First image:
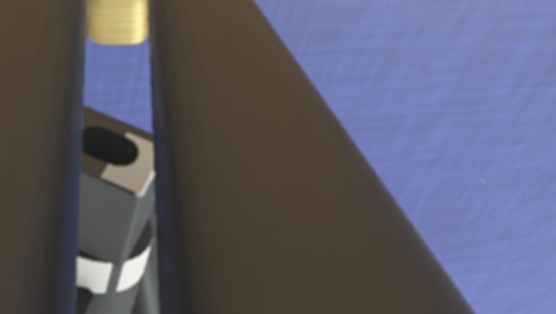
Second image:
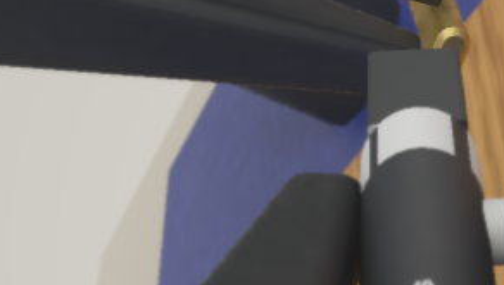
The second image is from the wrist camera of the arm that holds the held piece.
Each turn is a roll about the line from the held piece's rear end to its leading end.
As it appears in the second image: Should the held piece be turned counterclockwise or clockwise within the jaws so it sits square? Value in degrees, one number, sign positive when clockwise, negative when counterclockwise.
2
